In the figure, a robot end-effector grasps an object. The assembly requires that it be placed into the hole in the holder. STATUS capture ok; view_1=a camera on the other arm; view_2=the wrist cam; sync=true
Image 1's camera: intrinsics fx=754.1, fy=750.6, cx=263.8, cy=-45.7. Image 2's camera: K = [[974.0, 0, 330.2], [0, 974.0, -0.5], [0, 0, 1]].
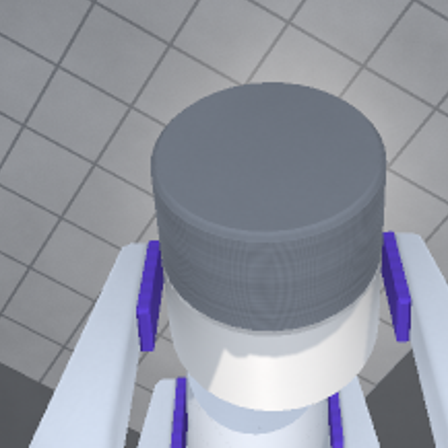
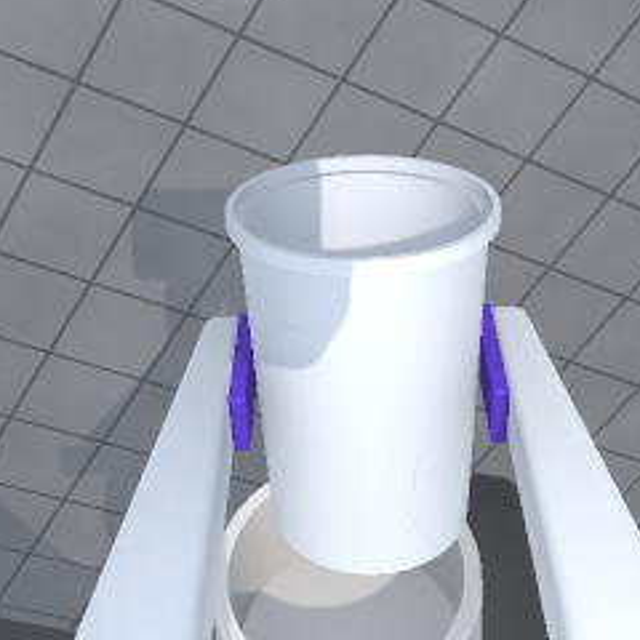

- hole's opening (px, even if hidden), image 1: x=274, y=311
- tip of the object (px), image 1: x=255, y=357
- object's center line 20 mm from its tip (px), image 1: x=257, y=399
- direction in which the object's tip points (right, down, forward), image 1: [-0.01, -0.78, -0.62]
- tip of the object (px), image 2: x=369, y=501
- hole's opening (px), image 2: x=345, y=566
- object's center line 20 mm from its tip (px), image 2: x=366, y=371
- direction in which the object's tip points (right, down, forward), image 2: [0.03, 0.98, 0.18]
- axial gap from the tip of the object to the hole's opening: 13.1 mm
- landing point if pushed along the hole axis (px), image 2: x=372, y=565
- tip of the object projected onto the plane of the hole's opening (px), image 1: x=253, y=312
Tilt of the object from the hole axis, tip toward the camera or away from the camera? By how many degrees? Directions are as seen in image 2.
13° toward
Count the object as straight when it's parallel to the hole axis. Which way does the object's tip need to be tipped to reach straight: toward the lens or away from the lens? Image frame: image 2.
Away from the lens, by 13°.
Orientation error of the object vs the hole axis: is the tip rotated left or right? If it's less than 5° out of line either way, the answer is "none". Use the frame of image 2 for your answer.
none
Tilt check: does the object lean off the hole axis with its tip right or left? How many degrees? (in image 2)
1° left
